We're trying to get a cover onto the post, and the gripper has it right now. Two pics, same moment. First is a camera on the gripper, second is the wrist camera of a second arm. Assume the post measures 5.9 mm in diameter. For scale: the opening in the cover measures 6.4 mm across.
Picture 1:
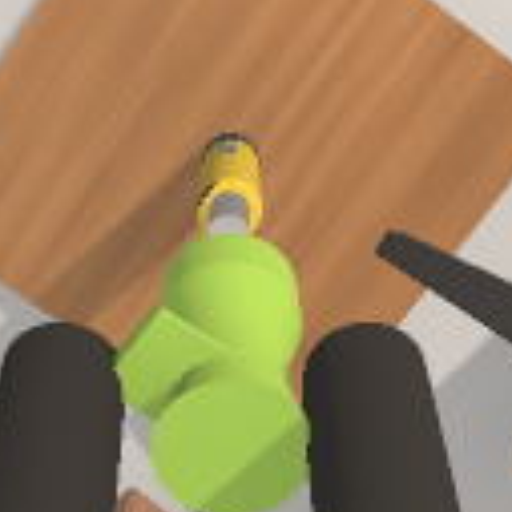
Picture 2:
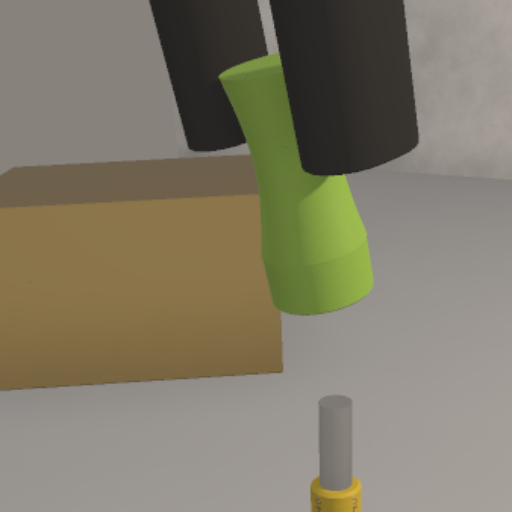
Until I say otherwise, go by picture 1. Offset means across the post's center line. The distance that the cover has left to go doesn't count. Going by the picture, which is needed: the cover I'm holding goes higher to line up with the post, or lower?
higher

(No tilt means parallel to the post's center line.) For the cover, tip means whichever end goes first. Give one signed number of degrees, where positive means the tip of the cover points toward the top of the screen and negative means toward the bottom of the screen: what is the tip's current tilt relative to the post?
12.5

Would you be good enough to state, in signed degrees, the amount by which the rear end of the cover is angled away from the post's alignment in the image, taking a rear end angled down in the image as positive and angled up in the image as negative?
+12.5°

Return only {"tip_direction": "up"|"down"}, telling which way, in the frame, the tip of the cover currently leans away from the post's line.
{"tip_direction": "up"}
